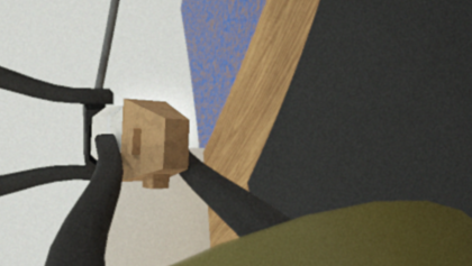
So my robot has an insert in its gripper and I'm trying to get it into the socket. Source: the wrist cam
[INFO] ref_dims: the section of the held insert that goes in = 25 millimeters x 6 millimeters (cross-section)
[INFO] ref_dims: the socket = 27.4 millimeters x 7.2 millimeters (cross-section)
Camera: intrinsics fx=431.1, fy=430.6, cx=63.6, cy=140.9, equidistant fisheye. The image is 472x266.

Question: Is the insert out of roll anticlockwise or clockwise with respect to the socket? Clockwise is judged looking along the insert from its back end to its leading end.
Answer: clockwise
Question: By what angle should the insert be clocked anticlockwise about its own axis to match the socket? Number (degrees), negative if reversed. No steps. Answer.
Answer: 6
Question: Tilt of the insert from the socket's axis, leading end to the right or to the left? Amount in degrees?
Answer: left, 19°
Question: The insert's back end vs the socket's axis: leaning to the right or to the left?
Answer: right
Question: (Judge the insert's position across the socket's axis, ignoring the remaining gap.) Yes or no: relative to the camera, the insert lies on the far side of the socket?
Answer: No
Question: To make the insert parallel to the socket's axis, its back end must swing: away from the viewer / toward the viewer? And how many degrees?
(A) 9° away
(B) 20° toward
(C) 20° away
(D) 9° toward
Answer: A
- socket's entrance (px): (97, 143)
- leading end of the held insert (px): (98, 136)
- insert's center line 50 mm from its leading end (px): (155, 141)
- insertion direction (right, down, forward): [0.00, -0.29, 0.96]
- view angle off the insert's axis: 21°
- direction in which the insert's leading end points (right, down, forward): [-0.28, -0.05, 0.96]
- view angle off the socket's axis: 18°
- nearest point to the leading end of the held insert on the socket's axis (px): (98, 149)
